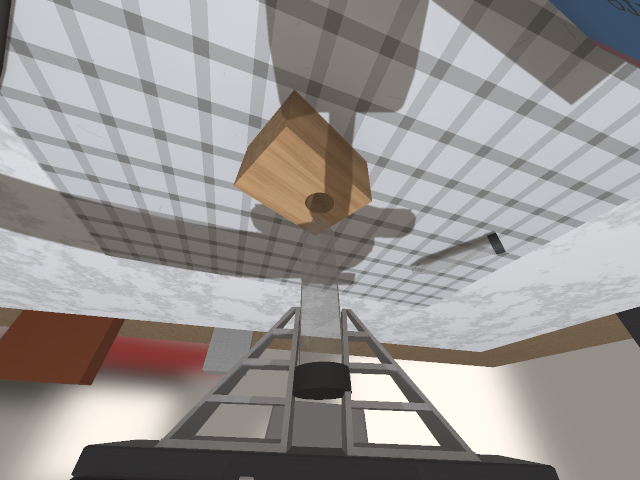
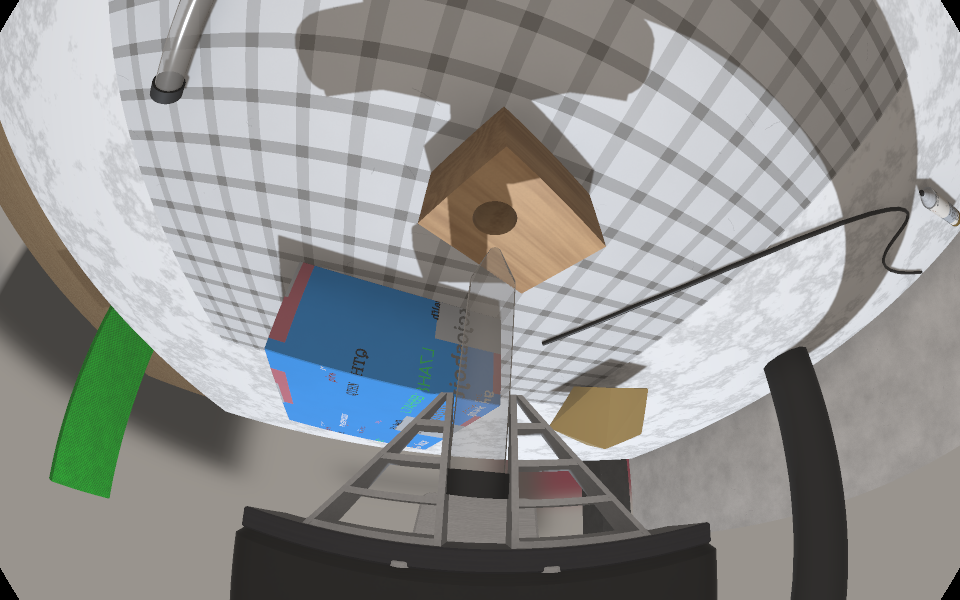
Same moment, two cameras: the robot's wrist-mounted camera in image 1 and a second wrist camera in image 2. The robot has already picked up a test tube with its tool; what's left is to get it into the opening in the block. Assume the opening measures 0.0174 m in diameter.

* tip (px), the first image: (318, 217)
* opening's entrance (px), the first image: (319, 203)
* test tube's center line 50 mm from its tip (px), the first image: (319, 299)
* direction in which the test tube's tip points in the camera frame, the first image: [-0.02, -0.74, 0.67]
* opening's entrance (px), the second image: (494, 218)
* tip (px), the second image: (495, 250)
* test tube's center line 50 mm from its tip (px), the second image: (484, 383)
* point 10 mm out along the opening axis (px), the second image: (494, 236)
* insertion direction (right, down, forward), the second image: [0.03, -0.80, 0.60]
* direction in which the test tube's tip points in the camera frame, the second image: [0.09, -0.86, 0.51]
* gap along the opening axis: 14.0 mm
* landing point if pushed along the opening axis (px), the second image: (495, 225)
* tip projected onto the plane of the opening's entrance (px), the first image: (319, 199)
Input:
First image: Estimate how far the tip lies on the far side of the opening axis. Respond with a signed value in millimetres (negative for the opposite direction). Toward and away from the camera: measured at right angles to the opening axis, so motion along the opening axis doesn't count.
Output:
-3.4
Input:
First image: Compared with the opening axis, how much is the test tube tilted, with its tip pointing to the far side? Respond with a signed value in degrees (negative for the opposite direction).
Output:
+6
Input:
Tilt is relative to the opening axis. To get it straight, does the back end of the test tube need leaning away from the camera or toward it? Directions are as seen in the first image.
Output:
Away from the camera
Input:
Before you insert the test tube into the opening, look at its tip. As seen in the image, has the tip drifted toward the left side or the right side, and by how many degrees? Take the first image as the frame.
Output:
The left side, 3 degrees
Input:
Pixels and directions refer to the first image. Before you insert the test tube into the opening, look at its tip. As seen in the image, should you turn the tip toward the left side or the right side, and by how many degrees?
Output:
The right side, 3 degrees
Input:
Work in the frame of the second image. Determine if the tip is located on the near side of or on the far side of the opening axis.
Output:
far side
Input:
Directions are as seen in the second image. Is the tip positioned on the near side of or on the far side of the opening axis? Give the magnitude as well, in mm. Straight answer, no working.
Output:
far side, 3.5 mm
